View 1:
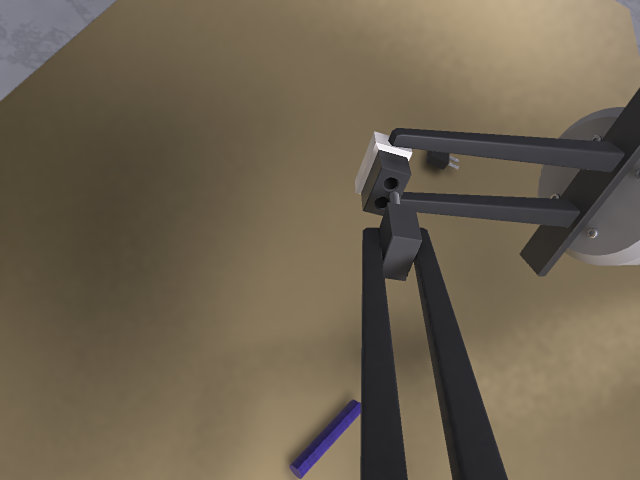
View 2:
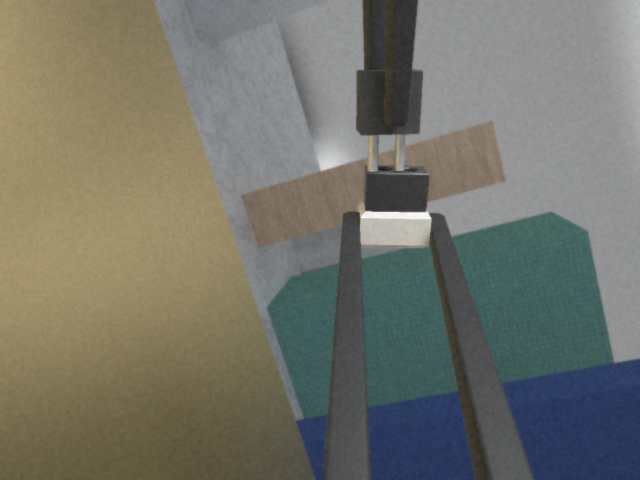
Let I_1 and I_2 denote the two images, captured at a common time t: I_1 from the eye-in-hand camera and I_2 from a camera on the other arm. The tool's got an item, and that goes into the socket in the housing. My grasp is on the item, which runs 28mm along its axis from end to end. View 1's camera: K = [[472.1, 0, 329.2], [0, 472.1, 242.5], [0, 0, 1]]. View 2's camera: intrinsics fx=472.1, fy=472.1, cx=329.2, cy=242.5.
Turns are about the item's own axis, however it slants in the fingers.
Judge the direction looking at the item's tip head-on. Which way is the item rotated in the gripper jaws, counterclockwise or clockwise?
Counterclockwise
